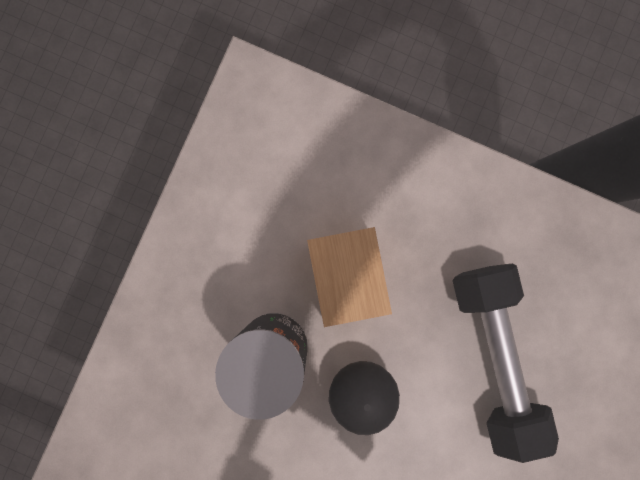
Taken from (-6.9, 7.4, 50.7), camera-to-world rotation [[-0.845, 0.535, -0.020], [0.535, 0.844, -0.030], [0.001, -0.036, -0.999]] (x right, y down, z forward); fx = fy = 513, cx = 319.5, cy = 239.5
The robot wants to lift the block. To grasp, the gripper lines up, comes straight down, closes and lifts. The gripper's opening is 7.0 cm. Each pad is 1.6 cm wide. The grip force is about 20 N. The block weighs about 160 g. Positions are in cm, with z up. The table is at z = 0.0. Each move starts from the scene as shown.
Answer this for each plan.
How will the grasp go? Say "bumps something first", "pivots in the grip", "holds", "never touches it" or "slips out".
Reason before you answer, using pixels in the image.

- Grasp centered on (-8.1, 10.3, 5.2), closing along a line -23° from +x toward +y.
Open fingertips: (310, 284) and (388, 271)
Their height above the table: 5.2 cm
Way in: clear.
The fingers overlap it by 0.5 cm from their tips.
Width at the pads: 6.0 cm
Once gripped, the pads press on it head-on.
Weight: about 160 g
Center of mass: (347, 275), 0.1 cm horizontally from the middle of where it's gripped
The pads can hold that.
Answer: holds

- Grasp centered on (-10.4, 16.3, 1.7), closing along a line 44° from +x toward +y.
Open fingertips: (392, 353) and (408, 281)
Their height above the table: 1.7 cm
Way in: clear.
Between the pads: nothing. They close 0.7 cm to the side of it.
Answer: never touches it

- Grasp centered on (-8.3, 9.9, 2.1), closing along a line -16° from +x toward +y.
Open fingertips: (311, 282) and (381, 261)
Their height above the table: 2.1 cm
Way in: clear.
The fingers overlap it by 3.6 cm from their tips.
Width at the pads: 6.2 cm
Once gripped, the pads press on it about 5° from head-on.
Weight: about 160 g
Center of mass: (347, 275), 0.4 cm horizontally from the middle of where it's gripped
The pads can hold that.
Answer: holds

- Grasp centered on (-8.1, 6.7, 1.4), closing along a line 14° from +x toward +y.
Open fingertips: (301, 271) and (352, 218)
Their height above the table: 1.4 cm
Way in: clear.
The fingers overlap it by 4.3 cm from their tips.
They meet a corner or a slope.
That's too steep for friction to hold.
Answer: slips out

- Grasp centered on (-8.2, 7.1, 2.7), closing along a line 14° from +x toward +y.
Open fingertips: (304, 275) and (356, 221)
Their height above the table: 2.7 cm
Way in: clear.
The fingers overlap it by 3.0 cm from their tips.
They meet a corner or a slope.
That's too steep for friction to hold.
Answer: slips out

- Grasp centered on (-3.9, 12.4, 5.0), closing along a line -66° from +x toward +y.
Open fingertips: (288, 302) and (354, 346)
Their height above the table: 5.0 cm
Way in: clear.
The fingers overlap it by 0.7 cm from their tips.
They meet a corner or a slope.
That's too steep for friction to hold.
Answer: slips out
